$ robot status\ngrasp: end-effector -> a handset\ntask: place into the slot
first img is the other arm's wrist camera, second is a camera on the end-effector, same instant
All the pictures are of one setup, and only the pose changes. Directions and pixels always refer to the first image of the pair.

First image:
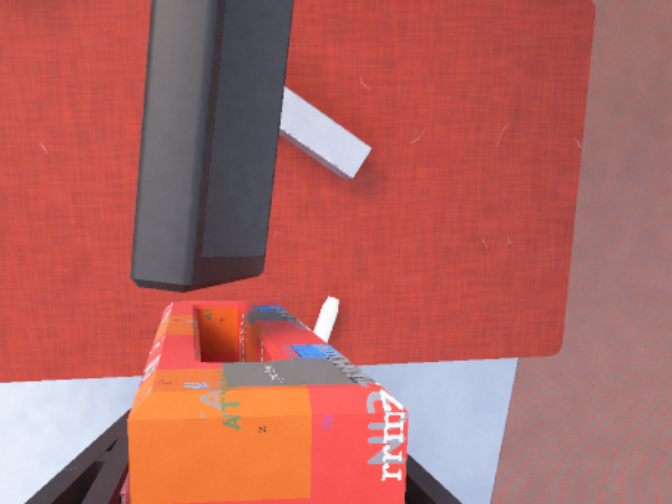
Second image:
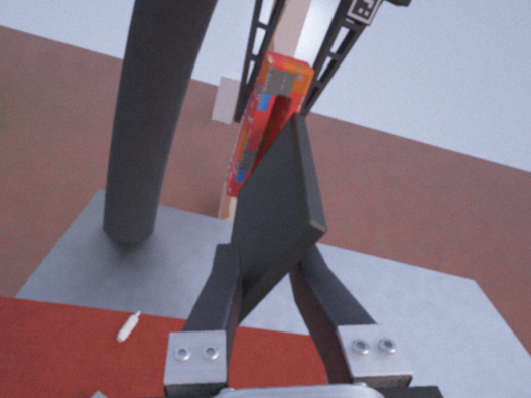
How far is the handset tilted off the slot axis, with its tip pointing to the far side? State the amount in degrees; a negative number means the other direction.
0

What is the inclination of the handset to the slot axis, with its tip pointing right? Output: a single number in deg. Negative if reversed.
-6

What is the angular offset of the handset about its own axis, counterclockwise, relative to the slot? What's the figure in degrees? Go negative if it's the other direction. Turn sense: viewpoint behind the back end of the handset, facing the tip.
-15

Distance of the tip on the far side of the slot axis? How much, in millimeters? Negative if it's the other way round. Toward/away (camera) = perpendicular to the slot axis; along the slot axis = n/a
2.9

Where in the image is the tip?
(214, 280)

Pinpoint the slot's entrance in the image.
(225, 324)

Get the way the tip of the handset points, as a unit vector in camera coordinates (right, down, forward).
[-0.11, 0.98, 0.17]

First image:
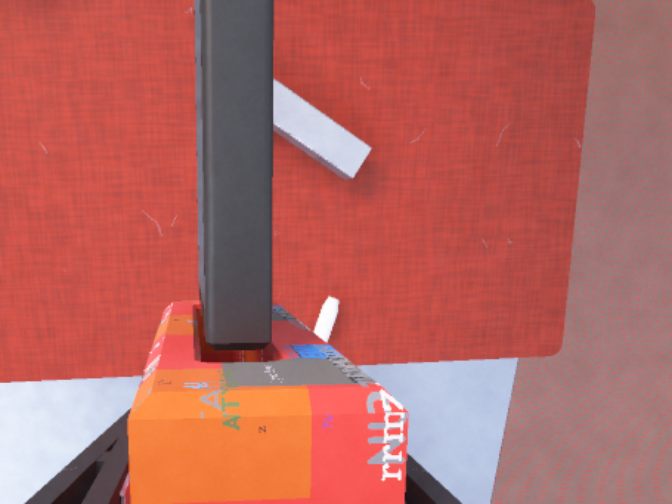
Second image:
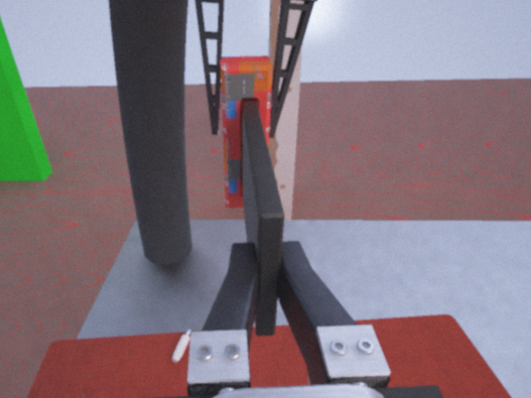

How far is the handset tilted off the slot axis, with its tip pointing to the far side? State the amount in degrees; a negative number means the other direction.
0

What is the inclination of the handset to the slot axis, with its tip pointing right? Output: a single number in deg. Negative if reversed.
0

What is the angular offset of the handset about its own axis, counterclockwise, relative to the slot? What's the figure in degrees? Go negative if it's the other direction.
0

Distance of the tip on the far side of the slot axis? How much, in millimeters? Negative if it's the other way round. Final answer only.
0.0

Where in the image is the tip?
(225, 318)

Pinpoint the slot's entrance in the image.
(225, 324)

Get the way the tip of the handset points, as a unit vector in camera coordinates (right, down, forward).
[0.00, 0.98, 0.18]

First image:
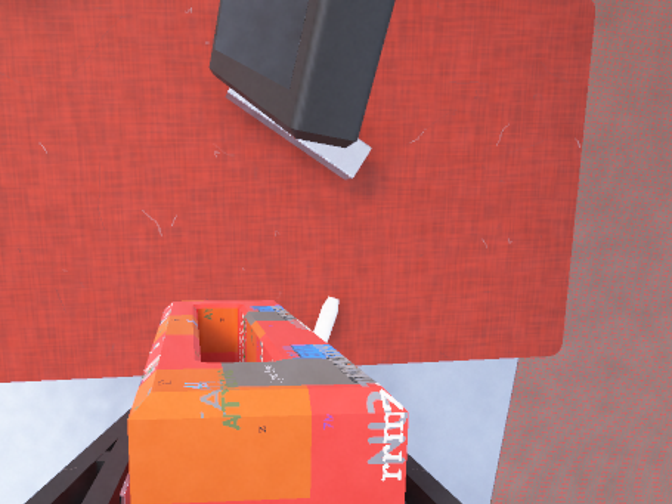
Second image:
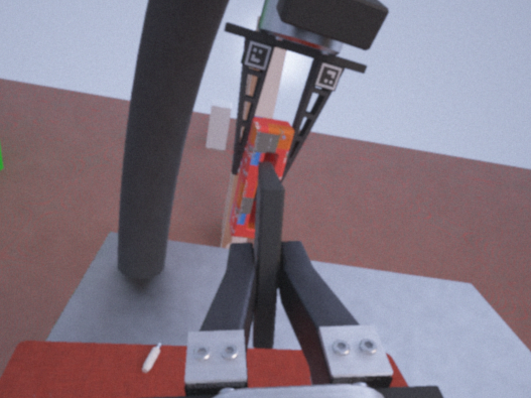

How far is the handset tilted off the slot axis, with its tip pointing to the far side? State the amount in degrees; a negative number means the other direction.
17

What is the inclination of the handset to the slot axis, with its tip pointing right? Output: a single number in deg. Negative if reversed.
-12

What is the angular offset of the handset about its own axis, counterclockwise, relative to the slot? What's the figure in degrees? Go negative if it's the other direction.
8

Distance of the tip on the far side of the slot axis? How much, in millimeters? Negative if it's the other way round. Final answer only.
-5.8

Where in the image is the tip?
(262, 102)

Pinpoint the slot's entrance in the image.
(225, 324)

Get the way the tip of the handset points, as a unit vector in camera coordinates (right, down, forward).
[-0.21, 0.87, 0.45]
